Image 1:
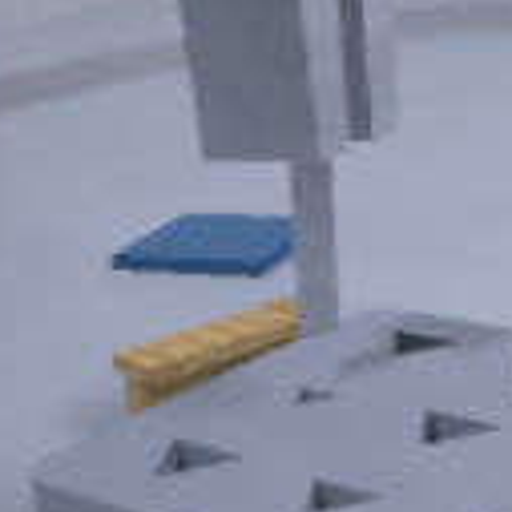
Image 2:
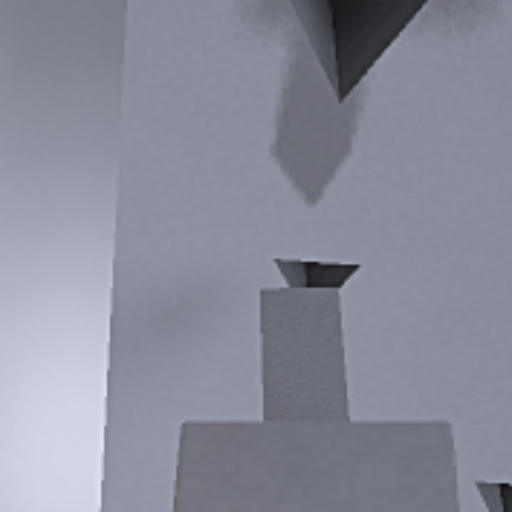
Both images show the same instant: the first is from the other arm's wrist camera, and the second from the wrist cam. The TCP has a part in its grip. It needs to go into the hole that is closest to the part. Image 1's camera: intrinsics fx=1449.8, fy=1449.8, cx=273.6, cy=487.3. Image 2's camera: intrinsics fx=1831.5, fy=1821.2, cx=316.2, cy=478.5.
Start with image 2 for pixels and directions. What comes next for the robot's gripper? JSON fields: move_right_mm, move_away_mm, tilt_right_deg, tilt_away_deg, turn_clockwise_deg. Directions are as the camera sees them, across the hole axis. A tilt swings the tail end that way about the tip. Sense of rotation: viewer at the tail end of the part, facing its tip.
{"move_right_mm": 1.7, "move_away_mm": 4.6, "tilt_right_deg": 0, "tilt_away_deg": 1, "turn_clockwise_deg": 7}
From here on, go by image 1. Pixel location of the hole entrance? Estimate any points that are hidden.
(312, 395)
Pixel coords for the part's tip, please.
(313, 333)
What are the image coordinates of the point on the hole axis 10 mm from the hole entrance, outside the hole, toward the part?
(308, 340)
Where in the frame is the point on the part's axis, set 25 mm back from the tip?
(305, 188)
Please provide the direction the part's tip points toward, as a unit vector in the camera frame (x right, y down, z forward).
[0.06, 0.91, 0.41]
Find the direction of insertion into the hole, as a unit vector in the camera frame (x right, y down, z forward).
[0.07, 0.91, 0.41]
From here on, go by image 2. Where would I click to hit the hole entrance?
(314, 282)
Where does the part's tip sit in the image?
(299, 302)
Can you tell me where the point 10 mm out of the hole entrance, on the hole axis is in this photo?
(318, 341)
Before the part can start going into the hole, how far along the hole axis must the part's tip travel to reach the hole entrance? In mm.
10 mm
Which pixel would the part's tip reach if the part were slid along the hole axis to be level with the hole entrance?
(296, 247)
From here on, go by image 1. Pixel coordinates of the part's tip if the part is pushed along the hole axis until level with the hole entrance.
(316, 385)
